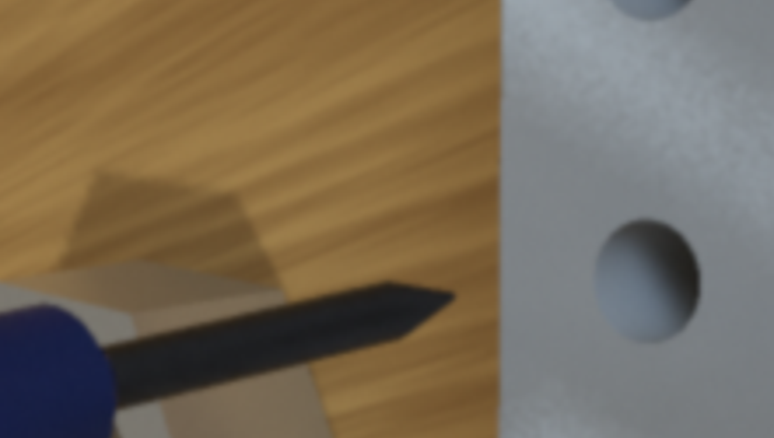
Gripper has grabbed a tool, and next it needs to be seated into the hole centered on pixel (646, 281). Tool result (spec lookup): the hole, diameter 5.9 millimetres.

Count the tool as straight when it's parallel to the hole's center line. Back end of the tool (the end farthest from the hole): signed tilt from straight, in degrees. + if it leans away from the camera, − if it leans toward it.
-2°
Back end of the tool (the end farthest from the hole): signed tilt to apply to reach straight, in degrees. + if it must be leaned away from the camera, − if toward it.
2°
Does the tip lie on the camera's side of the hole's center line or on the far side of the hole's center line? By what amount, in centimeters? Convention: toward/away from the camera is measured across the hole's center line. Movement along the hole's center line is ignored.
0.90 cm to the far side
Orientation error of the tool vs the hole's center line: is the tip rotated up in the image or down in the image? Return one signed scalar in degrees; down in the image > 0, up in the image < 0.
-3
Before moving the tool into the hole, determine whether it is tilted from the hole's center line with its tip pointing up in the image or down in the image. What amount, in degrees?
3 degrees up
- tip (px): [452, 296]
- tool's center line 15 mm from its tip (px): [237, 347]
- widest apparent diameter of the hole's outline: 125 px
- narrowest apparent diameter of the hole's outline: 106 px
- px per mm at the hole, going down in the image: 21.1
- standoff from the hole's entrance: 0.30 cm
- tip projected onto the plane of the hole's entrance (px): [494, 289]
